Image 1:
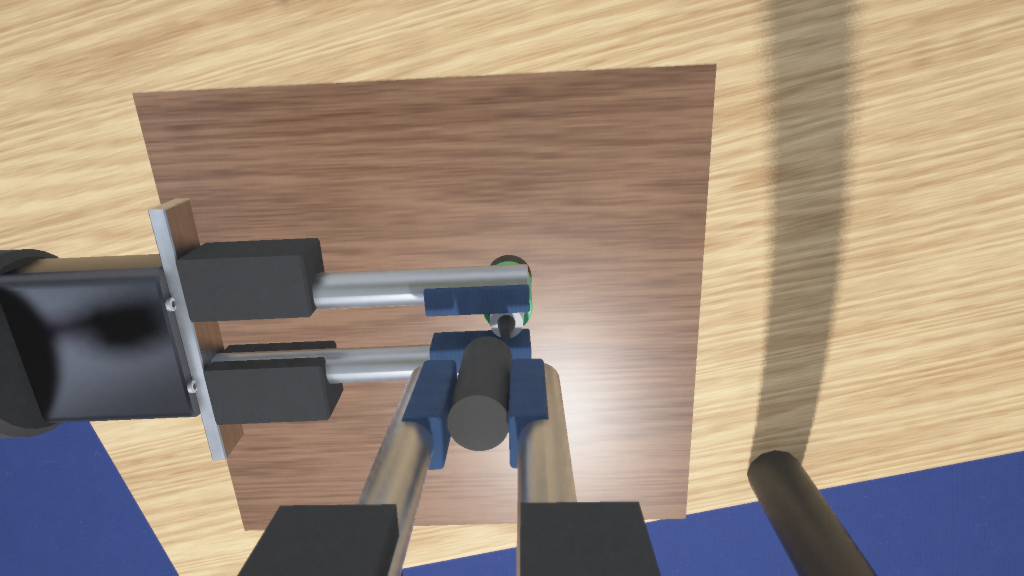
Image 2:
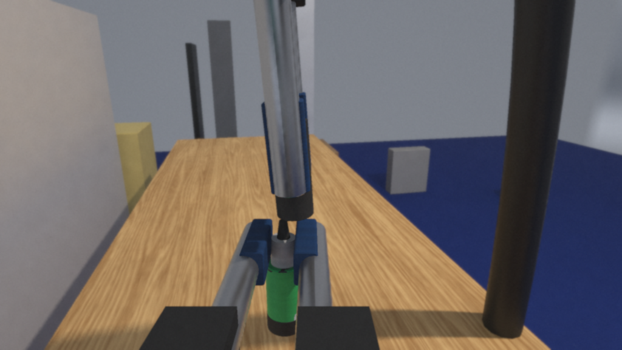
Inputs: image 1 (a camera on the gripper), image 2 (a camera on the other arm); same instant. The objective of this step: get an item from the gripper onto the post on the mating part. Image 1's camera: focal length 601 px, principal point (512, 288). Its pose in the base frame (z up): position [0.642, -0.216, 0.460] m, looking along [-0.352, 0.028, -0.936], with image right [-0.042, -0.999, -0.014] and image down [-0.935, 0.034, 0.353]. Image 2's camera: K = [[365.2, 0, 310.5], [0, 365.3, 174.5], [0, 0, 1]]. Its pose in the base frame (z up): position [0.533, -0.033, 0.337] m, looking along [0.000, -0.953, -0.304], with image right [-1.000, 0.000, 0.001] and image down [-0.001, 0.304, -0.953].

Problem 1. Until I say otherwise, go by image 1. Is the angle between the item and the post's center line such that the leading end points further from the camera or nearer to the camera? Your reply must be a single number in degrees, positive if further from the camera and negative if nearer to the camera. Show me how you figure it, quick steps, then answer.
Leading end at (487, 359)
30 mm back along its center line: (482, 397)
If it were straight, that would be at (482, 402)
The difference has a component of 5.2 px nearer to the camera
At about 2.74 px/mm, that's 5.2 / 2.74 = 1.9 mm
Its rear end leans asin(1.9 / 30) = 4° that way, so its leading end points further from the camera
=> 4

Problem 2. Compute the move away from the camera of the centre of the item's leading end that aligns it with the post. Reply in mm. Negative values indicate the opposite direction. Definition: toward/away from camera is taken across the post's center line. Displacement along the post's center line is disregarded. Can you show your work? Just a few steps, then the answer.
Image 1: leading end at (487, 359), post at (505, 333)
Image 2: leading end at (295, 213), post at (283, 220)
Let g be the gap along the axis, d the offset away from image 1's camera, and s the offset to the right in image 1
s ≈ -5.9 mm
In image 1 it looks 9.6 mm out along the axis: 0.42 g + 0.91 d + 0.03 s = 9.6
In image 2 it looks 3.2 mm out along the axis: 0.91 g - 0.09 d + 0.41 s = 3.2
Solving: g = 6.9 mm, d = 7.5 mm
=> -7.5

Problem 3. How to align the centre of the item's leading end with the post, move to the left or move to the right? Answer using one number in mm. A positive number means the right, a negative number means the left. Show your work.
Leading end at (487, 359), post at (505, 333)
Gap along the axis ≈ 6.9 mm
Pushed straight on, it lands at (488, 350)
Its miss has a component of 15.7 px to the left
Scale that way ≈ 2.68 px/mm
Offset = 15.7 / 2.68 = 5.9 mm
=> 5.9

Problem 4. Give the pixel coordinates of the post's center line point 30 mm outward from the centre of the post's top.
(503, 372)

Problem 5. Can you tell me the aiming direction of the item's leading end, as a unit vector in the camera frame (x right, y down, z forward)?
[0.02, -0.29, 0.96]

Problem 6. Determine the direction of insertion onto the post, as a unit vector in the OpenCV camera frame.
[0.01, -0.35, 0.94]

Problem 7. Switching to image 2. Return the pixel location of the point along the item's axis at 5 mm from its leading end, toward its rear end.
(294, 204)

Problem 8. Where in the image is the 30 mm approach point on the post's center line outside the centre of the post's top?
(281, 165)

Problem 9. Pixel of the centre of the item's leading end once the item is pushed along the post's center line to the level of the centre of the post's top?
(295, 226)
